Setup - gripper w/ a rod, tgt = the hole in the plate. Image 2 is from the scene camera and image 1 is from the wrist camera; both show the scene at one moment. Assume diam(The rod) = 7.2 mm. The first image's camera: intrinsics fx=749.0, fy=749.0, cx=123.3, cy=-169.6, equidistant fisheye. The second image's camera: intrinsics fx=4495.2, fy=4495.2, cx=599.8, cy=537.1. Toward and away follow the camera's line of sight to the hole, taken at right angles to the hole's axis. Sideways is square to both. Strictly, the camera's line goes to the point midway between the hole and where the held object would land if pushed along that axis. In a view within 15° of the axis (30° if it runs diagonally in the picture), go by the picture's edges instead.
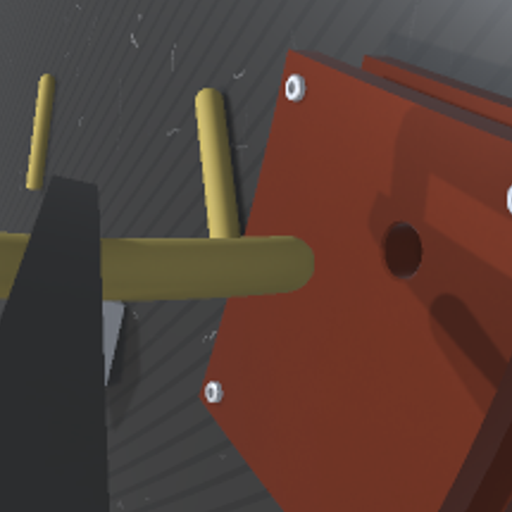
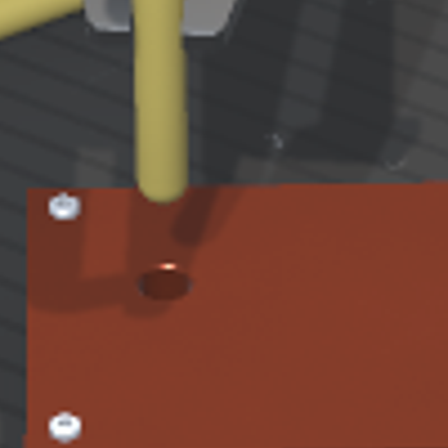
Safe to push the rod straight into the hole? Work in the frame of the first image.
Yes. It's lined up and straight, so guide it straight in.
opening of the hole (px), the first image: (400, 251)
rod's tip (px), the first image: (309, 262)
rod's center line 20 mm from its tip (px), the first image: (159, 269)
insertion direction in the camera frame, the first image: [0.93, 0.21, 0.30]
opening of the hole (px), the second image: (164, 282)
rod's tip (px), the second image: (163, 198)
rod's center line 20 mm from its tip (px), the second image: (160, 84)
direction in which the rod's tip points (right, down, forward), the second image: [-0.05, 0.75, 0.66]
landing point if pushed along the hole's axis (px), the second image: (164, 281)
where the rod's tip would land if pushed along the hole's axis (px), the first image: (401, 252)
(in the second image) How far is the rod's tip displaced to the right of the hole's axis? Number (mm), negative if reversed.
0.0
